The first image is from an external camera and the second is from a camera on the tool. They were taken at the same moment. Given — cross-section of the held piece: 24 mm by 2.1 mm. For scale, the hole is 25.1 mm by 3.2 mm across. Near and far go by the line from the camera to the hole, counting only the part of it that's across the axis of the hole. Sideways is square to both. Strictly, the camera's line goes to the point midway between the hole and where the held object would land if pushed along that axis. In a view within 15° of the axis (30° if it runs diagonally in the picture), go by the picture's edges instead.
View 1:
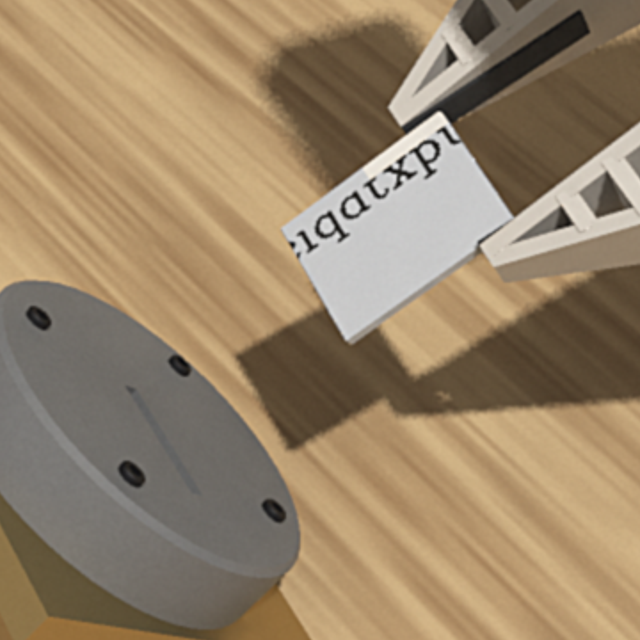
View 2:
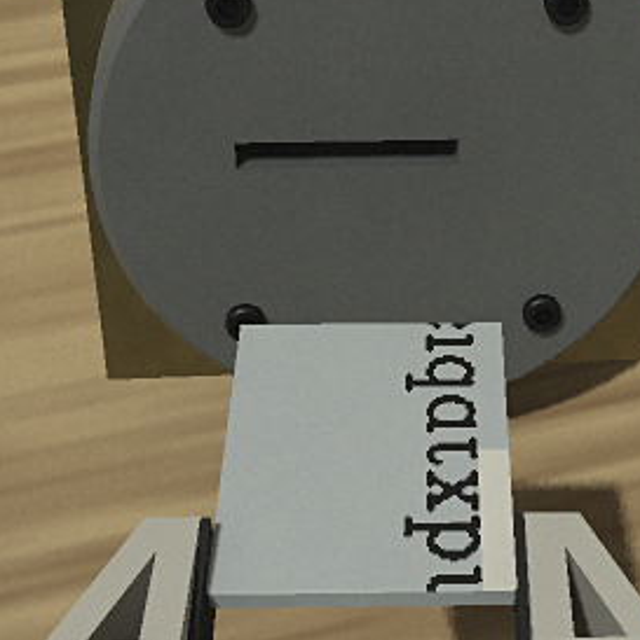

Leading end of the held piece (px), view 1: [314, 285]
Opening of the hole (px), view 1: [163, 439]
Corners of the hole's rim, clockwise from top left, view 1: [124, 385], [136, 388], [203, 496], [191, 493]
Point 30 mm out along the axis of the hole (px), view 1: [281, 316]
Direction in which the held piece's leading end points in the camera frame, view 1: [-0.77, 0.57, 0.29]
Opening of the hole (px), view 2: [348, 154]
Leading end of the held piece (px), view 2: [371, 330]
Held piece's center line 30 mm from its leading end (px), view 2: [363, 580]
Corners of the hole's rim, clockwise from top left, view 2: [234, 143], [458, 139], [457, 165], [236, 169]
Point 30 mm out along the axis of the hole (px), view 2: [369, 287]
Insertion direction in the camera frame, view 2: [-0.14, -0.58, 0.80]
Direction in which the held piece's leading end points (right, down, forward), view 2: [-0.03, -0.70, 0.71]
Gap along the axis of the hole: 38 mm
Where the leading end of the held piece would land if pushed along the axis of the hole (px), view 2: [345, 156]
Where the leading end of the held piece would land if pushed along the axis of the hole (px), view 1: [165, 441]

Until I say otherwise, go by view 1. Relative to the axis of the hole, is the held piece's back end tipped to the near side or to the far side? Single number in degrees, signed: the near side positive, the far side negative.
-4

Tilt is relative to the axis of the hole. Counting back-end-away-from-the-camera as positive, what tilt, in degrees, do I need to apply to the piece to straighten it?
-4 degrees

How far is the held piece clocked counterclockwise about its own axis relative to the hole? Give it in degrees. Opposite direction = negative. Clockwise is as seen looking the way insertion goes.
3

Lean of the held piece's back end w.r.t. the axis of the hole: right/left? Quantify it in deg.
Right, 10°

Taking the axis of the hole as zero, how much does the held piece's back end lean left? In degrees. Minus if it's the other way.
-10

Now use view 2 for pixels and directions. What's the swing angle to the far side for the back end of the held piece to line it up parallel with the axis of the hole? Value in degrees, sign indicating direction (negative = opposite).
-8

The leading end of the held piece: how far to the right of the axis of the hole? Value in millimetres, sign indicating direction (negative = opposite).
0
